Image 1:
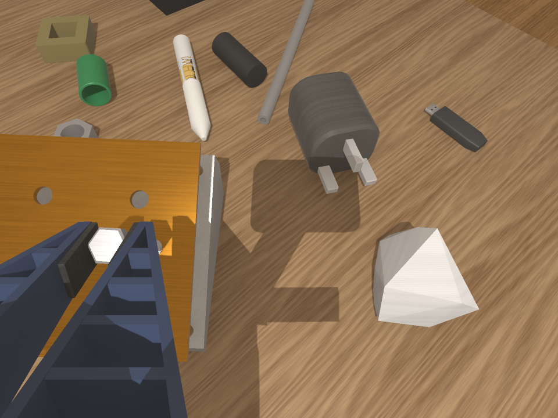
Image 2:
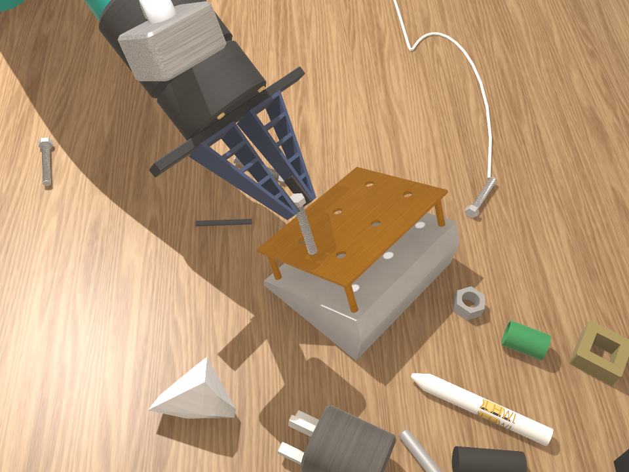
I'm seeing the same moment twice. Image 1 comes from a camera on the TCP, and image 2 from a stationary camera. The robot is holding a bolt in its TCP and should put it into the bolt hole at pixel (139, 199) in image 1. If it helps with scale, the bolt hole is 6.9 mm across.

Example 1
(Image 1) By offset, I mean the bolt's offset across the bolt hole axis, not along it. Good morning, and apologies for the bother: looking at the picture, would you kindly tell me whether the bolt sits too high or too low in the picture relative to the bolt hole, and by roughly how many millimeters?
Too low, by 16 mm

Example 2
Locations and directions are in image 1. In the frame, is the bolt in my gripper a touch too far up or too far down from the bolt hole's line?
down

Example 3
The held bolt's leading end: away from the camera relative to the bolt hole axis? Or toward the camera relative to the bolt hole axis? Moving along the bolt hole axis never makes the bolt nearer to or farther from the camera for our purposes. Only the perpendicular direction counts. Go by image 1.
toward

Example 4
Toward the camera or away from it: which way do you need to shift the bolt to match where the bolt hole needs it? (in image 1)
Away
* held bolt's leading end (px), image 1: (154, 247)
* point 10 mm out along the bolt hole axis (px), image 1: (129, 195)
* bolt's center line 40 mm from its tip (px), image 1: (111, 245)
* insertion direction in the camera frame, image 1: [-0.03, 0.11, 0.99]
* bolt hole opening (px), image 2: (340, 254)
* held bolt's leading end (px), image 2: (313, 252)
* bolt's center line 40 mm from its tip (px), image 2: (297, 201)
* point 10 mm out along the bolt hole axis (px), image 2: (337, 242)
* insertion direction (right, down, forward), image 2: [0.24, 0.79, 0.57]
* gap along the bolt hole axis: 1 mm
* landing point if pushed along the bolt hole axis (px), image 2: (313, 253)
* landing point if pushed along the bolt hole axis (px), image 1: (155, 247)

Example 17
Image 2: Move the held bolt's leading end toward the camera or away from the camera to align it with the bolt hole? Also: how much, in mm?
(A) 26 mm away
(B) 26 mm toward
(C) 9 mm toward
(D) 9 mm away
C

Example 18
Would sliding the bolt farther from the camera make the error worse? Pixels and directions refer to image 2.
Yes
